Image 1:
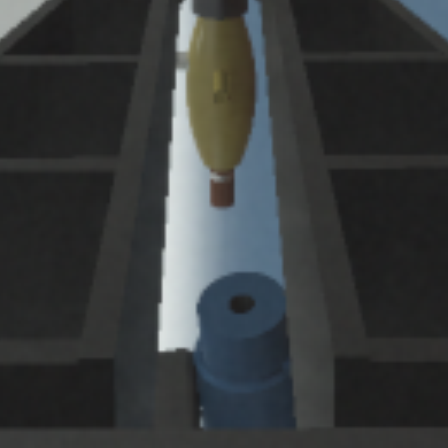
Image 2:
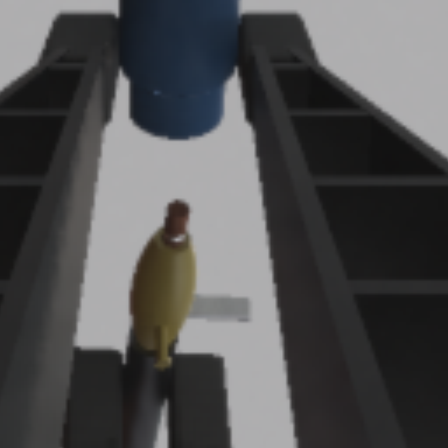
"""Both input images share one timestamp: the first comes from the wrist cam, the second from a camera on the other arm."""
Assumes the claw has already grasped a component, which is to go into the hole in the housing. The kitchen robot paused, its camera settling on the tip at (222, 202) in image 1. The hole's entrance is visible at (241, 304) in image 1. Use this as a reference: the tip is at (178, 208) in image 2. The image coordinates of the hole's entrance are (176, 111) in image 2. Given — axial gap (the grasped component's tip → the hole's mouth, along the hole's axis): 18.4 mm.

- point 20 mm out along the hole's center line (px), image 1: (227, 194)
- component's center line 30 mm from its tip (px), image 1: (220, 13)
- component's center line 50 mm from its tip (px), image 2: (139, 406)
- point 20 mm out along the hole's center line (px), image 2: (172, 218)
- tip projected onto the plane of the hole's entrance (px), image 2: (182, 109)
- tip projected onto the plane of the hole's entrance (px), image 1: (235, 303)
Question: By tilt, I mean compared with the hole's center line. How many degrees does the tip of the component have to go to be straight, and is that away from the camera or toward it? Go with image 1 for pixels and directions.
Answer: 7°, away from the camera
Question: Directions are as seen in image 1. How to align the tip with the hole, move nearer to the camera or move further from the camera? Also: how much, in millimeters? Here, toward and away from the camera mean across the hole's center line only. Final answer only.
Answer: 0 mm
